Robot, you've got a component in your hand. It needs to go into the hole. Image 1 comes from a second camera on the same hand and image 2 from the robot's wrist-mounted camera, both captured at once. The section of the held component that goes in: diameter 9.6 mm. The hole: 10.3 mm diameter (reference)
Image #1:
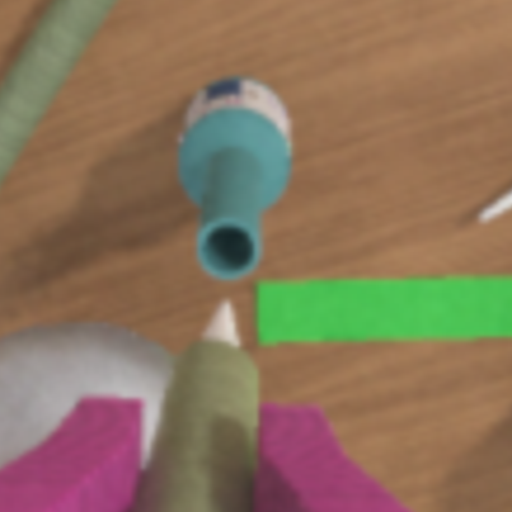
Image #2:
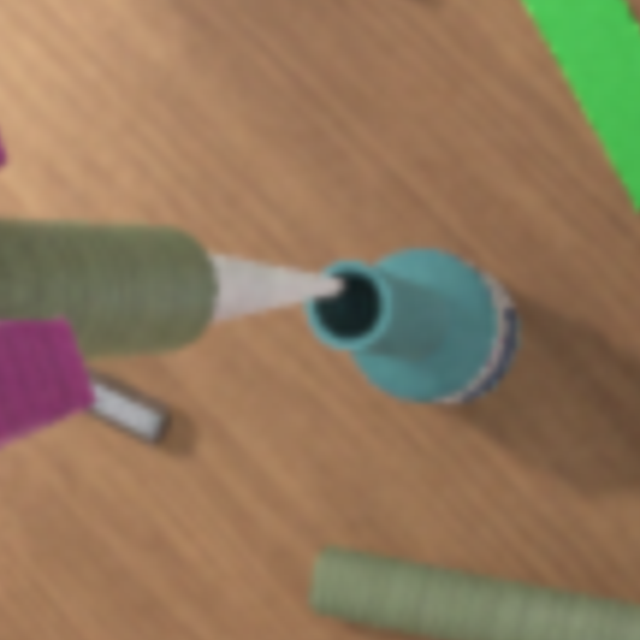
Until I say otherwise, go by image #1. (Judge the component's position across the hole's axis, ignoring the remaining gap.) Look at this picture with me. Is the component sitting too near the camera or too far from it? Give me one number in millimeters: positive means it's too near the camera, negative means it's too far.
-3 mm
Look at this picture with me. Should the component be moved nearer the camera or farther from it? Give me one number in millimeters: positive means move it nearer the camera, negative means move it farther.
+3 mm
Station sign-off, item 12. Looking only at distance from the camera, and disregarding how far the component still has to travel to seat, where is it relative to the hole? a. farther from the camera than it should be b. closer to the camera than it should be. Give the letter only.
a
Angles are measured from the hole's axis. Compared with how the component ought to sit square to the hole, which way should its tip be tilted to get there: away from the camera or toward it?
Toward it
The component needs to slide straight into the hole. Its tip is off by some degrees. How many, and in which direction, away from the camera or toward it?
9 degrees, away from the camera.
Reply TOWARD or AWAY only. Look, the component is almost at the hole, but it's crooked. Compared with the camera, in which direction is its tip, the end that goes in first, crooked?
AWAY
